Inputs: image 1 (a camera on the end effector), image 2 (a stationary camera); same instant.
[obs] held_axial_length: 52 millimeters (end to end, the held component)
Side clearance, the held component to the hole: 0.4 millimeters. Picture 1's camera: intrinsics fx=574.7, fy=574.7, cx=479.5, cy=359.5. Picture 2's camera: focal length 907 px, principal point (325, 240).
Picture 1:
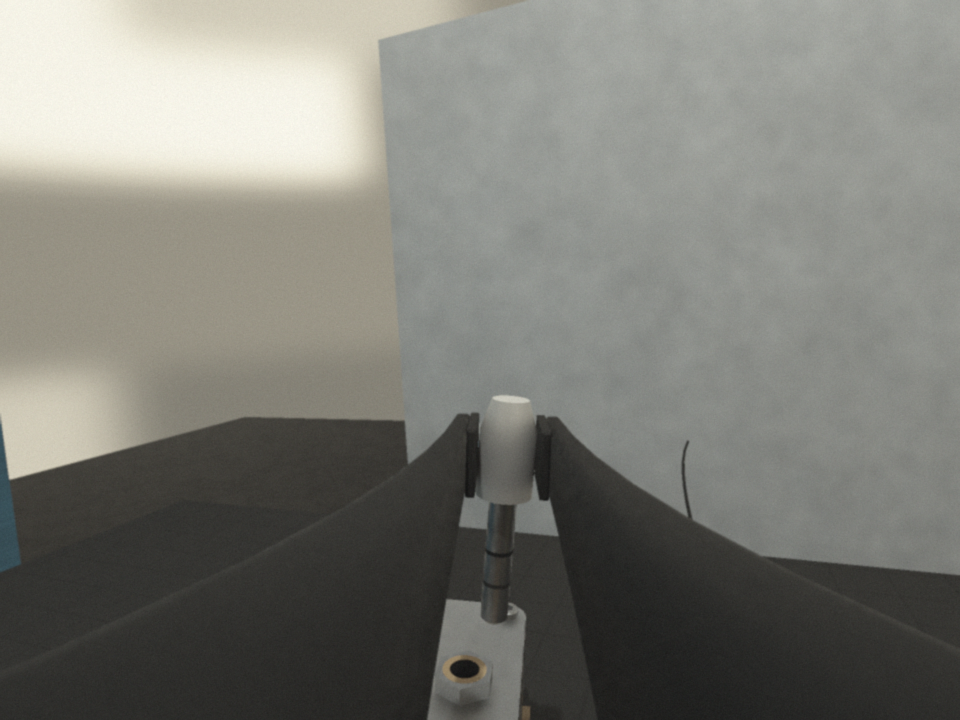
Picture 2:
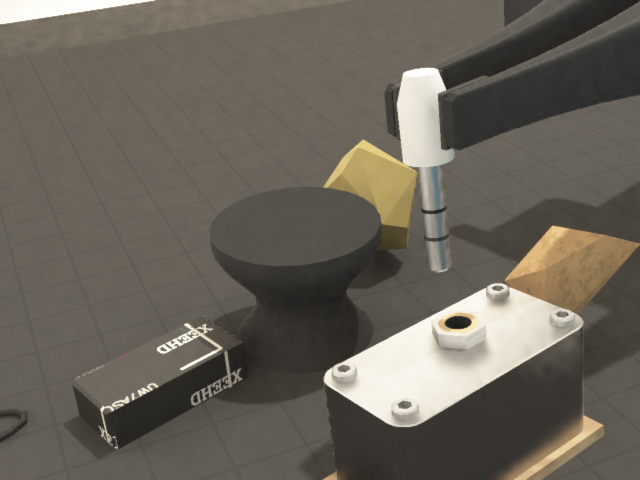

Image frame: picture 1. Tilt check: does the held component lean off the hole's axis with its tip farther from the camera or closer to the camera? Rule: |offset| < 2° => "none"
none
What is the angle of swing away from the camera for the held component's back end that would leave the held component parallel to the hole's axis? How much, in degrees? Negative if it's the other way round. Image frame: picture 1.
+1
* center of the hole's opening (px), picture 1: (464, 668)
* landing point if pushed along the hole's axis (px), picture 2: (442, 313)
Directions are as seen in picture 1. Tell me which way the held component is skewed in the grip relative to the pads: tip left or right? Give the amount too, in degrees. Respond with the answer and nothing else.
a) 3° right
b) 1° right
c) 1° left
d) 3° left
d
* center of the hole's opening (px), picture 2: (458, 322)
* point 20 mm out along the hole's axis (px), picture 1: (466, 588)
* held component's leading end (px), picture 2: (439, 268)
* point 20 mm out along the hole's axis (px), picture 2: (453, 253)
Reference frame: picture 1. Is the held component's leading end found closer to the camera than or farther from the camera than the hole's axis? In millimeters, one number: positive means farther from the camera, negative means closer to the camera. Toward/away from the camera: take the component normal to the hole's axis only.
-1
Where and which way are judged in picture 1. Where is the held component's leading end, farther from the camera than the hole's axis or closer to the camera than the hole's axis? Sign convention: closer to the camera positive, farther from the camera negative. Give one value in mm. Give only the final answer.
+1
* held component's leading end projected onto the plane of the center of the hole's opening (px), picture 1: (491, 673)
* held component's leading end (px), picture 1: (493, 619)
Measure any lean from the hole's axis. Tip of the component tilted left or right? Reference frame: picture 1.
Left
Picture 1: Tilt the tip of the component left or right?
Right
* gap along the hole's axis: 13 mm
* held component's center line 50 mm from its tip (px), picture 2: (421, 79)
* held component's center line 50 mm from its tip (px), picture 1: (510, 406)
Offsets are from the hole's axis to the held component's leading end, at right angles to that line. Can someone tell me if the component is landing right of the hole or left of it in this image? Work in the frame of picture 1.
It's landing right of it.
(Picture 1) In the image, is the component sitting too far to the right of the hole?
Yes
